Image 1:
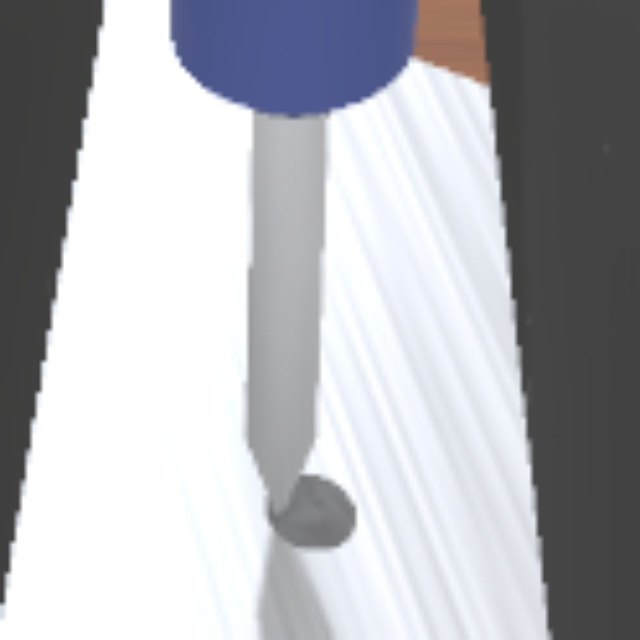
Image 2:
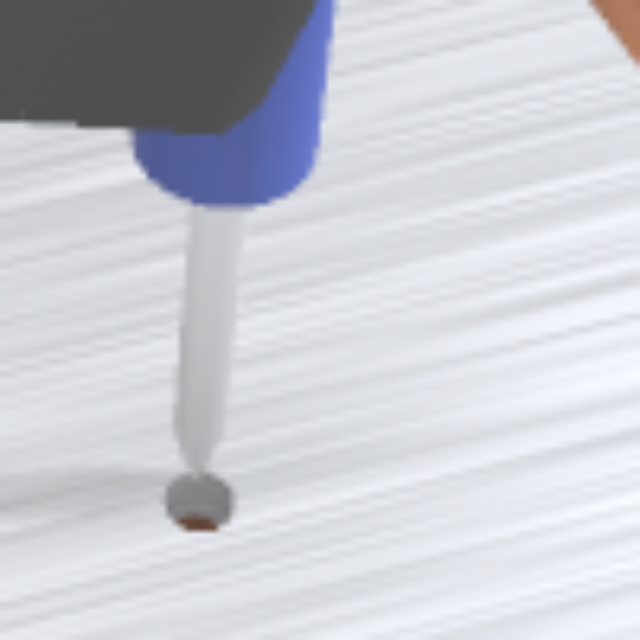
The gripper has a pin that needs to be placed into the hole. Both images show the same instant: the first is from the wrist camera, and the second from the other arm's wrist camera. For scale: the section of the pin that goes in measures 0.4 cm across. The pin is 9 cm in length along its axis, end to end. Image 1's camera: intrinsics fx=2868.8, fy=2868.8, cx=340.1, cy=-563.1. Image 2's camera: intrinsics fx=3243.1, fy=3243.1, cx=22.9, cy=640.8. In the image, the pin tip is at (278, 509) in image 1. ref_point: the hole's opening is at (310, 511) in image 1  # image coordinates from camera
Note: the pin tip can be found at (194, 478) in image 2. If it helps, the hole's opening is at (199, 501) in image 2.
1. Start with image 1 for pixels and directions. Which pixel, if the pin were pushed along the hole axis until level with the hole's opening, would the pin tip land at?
(278, 512)

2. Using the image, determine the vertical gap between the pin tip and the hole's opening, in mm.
0.2 mm

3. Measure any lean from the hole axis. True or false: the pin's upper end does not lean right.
true

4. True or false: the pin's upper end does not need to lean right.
false

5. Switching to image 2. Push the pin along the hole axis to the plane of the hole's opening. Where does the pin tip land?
(194, 479)

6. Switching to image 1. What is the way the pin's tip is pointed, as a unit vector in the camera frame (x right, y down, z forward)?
[-0.03, 0.88, 0.48]

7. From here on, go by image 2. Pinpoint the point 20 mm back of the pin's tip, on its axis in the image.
(211, 294)

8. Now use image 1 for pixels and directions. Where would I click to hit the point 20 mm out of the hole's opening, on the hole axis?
(385, 255)

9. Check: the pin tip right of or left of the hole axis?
Left

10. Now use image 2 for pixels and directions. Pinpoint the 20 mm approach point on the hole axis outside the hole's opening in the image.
(215, 357)

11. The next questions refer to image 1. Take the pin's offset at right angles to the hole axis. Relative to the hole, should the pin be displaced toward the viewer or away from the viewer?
Away from the viewer

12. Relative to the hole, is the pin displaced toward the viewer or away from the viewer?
Toward the viewer

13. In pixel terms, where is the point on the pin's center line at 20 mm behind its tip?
(286, 245)
